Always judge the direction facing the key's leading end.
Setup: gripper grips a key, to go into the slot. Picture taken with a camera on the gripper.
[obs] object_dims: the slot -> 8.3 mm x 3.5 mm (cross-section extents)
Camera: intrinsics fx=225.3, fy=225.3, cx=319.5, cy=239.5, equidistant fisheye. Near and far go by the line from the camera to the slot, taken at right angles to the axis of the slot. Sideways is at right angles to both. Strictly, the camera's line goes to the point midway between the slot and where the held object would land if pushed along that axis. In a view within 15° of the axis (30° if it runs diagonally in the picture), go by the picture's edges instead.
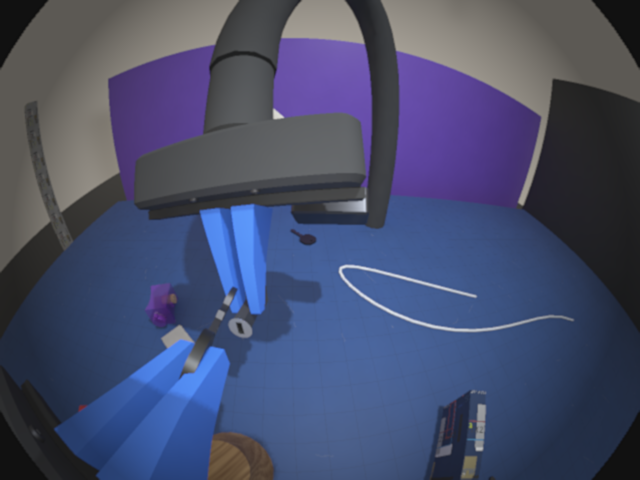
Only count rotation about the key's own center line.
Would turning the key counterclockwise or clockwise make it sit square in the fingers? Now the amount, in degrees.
Clockwise, 30°
